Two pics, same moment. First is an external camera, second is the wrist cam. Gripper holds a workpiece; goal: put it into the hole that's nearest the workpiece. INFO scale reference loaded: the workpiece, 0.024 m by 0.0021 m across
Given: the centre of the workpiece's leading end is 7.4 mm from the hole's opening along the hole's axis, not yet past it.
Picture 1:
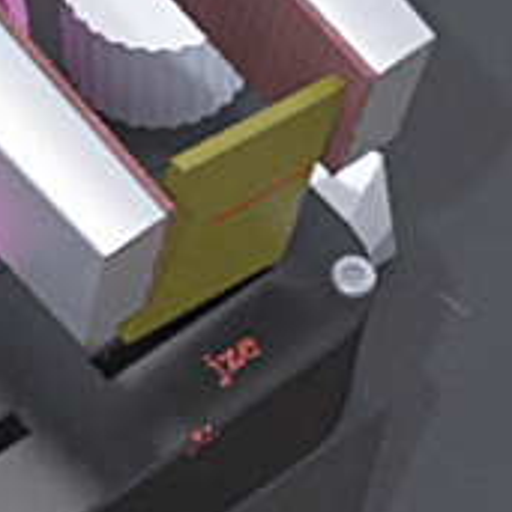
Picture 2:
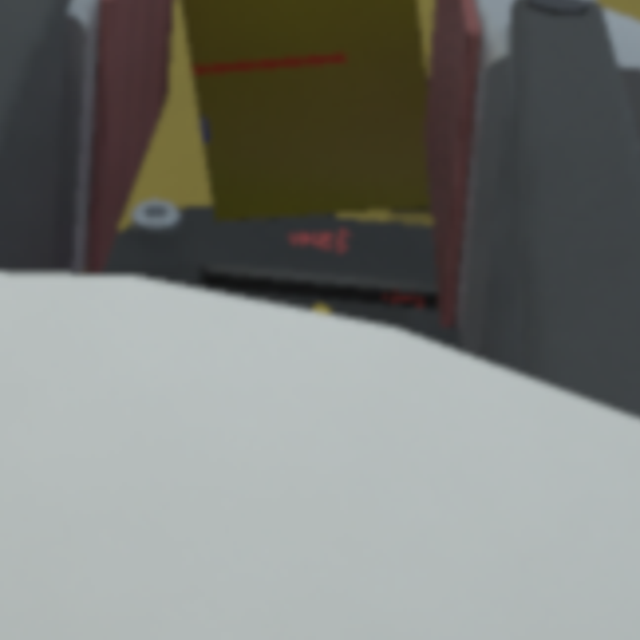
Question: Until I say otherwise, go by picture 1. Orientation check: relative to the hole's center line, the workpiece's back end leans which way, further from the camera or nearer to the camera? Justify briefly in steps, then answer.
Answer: Leading end at x=200, y=294
30 mm back along its center line: x=257, y=132
If it were straight, that would be at x=220, y=152
The difference has a component of 27.6 px further from the camera
At about 7.6 px/mm, that's 27.6 / 7.6 = 3.6 mm
Its back end leans asin(3.6 / 30) = 7° that way, so its leading end points nearer to the camera
Final answer: further

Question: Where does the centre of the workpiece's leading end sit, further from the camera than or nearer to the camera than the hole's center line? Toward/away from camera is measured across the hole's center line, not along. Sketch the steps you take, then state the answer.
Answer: Picture 1: leading end at x=200, y=294, hole at x=182, y=311
Picture 2: leading end at x=327, y=210, hole at x=322, y=286
Let g be the gap along the axis, d the offset away from picture 1's camera, and s the offset to the right in picture 1
s ≈ 1.8 mm
In picture 1 it looks 2.2 mm out along the axis: 0.51 g + 0.86 d = 2.2
In picture 2 it looks 7.6 mm out along the axis: 0.83 g - 0.38 d + 0.41 s = 7.6
Solving: g = 7.4 mm, d = -1.8 mm
Final answer: nearer

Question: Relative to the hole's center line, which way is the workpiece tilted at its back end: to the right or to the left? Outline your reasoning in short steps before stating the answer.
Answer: Leading end at x=200, y=294
30 mm back along its center line: x=257, y=132
If it were straight, that would be at x=220, y=152
The difference has a component of 34.4 px to the right
At about 9.34 px/mm, that's 34.4 / 9.34 = 3.7 mm
Its back end leans asin(3.7 / 30) = 7° that way, so its leading end points to the left
Final answer: right

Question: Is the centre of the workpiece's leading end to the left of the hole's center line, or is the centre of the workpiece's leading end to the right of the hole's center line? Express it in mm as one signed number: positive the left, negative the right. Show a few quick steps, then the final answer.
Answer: Leading end at x=200, y=294, hole at x=182, y=311
Gap along the axis ≈ 7.4 mm
Pushed straight in, it lands at x=195, y=326
Its miss has a component of 15.1 px to the right
Scale that way ≈ 8.45 px/mm
Offset = 15.1 / 8.45 = 1.8 mm
Final answer: -1.8
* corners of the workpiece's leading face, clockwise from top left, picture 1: x=116, y=332, x=269, y=246, x=281, y=258, x=127, y=344
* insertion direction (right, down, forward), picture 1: [0.02, 0.58, 0.81]
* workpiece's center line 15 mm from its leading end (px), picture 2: x=309, y=80
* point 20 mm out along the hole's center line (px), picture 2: x=332, y=114
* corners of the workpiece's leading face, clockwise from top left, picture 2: x=217, y=212, x=441, y=197, x=442, y=208, x=214, y=223
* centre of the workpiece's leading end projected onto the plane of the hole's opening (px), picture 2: x=324, y=272

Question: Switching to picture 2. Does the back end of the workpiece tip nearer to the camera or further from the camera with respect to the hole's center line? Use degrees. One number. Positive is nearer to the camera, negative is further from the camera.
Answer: 0

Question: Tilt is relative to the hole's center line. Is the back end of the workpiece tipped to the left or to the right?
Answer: left
